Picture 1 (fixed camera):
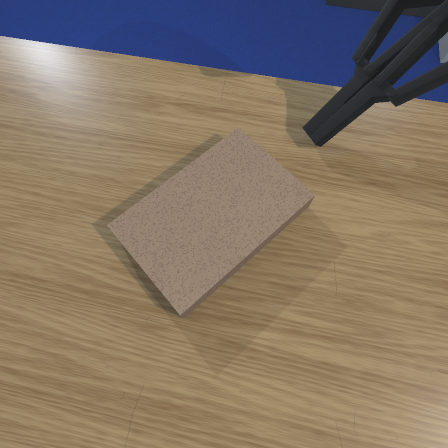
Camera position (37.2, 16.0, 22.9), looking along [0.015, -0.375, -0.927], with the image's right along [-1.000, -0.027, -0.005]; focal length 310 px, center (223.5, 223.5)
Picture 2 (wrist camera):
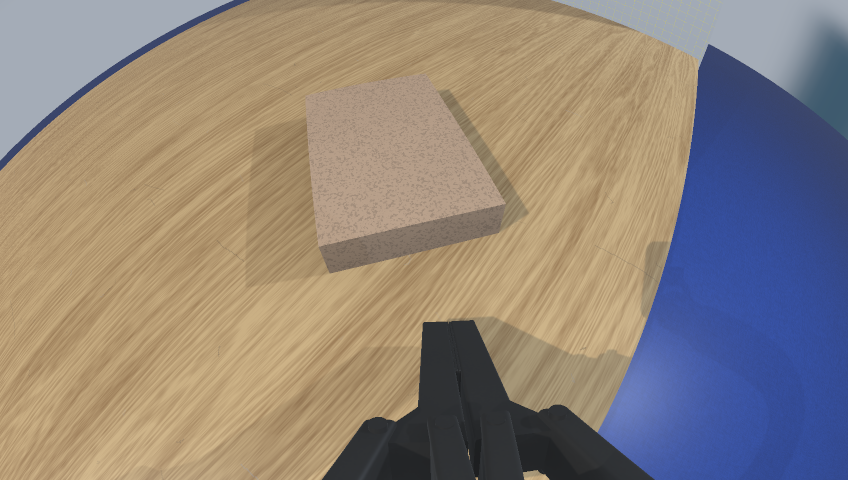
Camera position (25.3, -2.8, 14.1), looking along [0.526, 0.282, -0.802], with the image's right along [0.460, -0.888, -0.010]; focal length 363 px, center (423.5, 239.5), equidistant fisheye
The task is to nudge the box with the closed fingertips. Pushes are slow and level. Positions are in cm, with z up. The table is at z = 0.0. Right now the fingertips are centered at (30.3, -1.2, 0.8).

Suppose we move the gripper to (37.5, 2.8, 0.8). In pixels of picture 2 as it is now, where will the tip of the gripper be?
(439, 185)

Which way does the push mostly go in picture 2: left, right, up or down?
up

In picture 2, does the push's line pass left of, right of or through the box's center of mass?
Right of it

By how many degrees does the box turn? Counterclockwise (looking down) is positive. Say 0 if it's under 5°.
10
